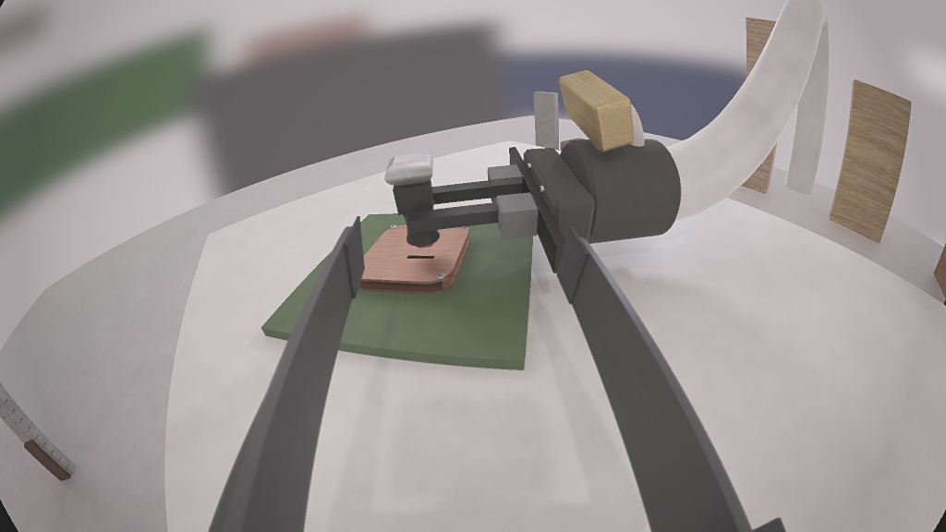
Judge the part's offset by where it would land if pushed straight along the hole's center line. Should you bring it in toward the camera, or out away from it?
In toward the camera

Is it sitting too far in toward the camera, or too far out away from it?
Too far out away from it

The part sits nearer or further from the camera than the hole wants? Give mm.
Further, 3 mm.

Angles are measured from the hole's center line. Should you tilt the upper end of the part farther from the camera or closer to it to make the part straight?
farther

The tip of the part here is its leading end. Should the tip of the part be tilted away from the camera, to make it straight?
No

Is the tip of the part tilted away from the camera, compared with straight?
Yes

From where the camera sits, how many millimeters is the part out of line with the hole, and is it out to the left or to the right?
5 mm, to the right

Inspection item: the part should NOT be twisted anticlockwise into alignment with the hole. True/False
True
